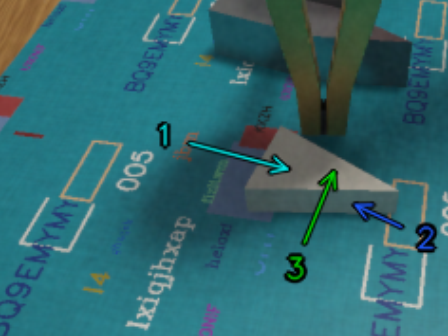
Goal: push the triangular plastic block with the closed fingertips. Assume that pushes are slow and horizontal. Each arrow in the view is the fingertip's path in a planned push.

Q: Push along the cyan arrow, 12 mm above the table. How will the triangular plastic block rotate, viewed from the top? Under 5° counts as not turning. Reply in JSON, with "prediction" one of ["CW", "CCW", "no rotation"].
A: {"prediction": "no rotation"}
